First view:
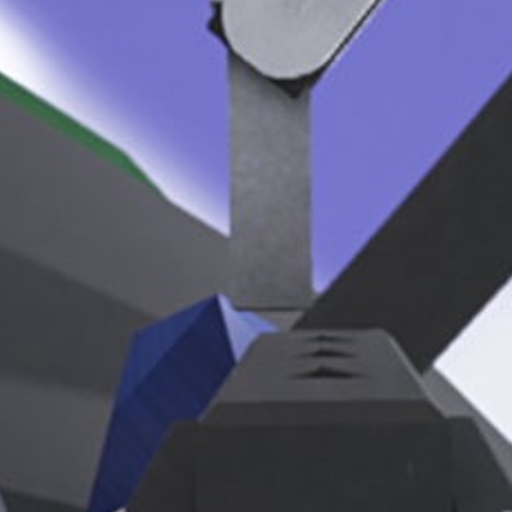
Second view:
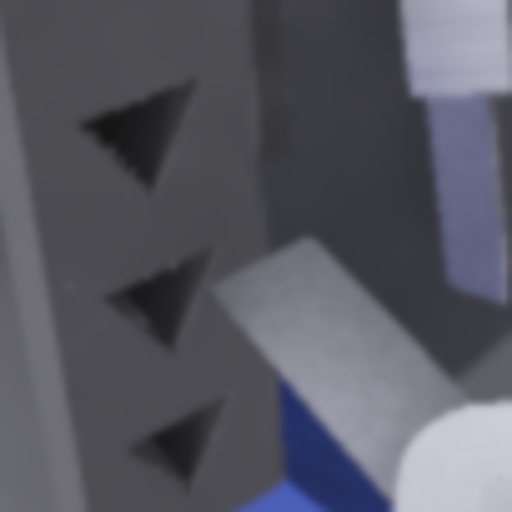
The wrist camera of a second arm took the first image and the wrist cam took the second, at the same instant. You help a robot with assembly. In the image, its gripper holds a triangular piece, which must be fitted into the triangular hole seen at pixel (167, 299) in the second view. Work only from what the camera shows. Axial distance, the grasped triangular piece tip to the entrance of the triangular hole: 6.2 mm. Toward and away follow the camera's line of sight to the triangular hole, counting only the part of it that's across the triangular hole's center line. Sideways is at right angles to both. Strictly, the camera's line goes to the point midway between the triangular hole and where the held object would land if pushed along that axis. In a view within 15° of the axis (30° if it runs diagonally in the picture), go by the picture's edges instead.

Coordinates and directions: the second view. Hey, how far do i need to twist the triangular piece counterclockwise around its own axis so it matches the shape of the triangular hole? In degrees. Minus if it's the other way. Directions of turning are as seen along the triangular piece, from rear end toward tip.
-1

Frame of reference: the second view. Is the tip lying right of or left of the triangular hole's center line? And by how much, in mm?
6.9 mm right
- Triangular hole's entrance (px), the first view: (319, 353)
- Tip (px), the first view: (272, 311)
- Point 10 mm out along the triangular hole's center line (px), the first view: (319, 281)
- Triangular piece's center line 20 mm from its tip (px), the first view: (270, 162)
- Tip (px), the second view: (259, 283)
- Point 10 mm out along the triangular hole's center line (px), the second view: (222, 362)
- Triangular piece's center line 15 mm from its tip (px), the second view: (354, 389)
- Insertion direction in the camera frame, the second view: [-0.62, -0.40, 0.68]
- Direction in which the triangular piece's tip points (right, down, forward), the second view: [-0.62, -0.46, 0.64]
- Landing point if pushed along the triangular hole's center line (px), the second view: (224, 247)
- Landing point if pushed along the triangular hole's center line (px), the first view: (273, 357)

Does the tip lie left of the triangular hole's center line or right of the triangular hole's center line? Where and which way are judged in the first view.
Left

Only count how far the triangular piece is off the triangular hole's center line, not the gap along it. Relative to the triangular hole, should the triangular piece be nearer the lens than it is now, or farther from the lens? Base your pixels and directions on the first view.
Farther
